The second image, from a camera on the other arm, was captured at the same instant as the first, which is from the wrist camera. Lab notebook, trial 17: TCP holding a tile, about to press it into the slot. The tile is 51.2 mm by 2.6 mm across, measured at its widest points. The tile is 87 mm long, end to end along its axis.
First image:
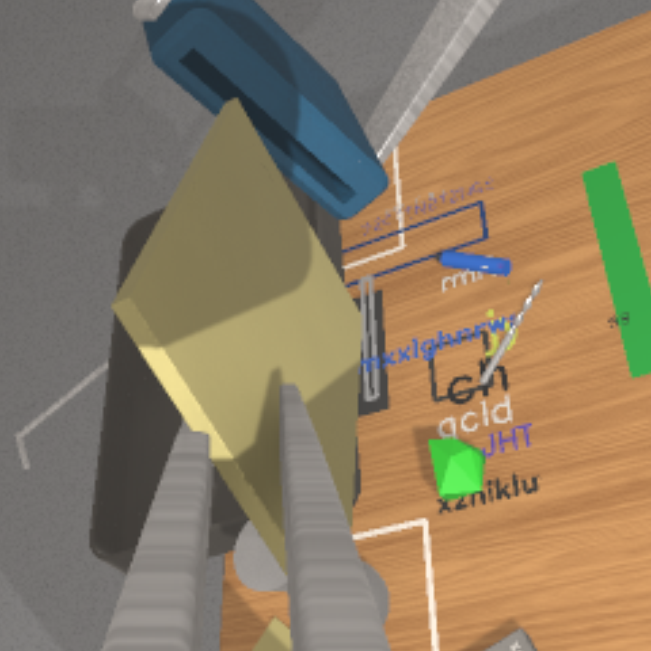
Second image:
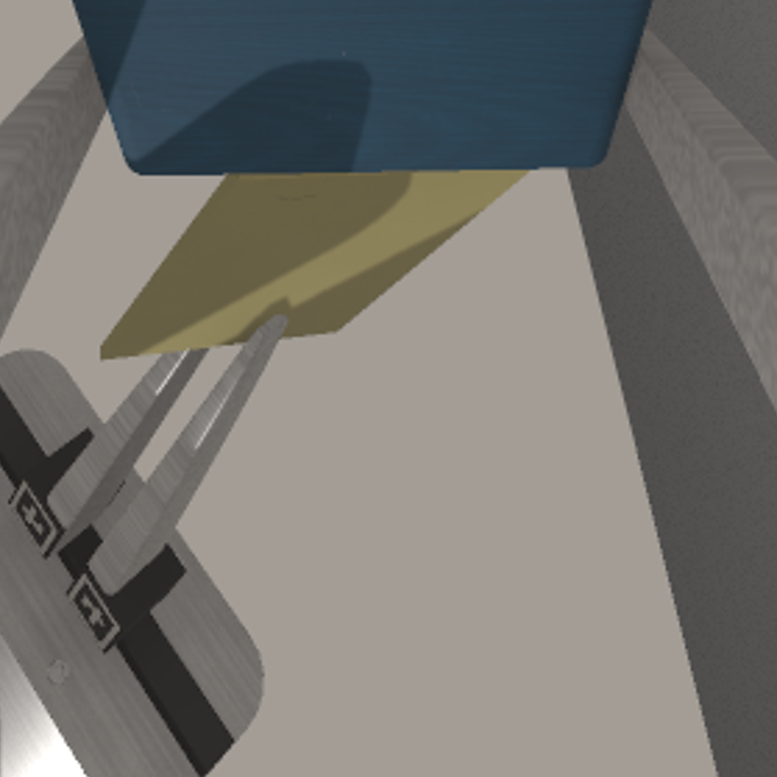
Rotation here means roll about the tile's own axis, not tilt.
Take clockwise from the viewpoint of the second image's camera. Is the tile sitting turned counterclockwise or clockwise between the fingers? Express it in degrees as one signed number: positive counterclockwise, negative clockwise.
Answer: -30

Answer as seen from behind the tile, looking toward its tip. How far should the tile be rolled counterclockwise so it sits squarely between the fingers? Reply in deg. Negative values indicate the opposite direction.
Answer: -30

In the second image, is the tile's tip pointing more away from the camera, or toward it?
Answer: toward

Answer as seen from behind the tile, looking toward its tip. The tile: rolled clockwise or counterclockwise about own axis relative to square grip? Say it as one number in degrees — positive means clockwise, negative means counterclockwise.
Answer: -30
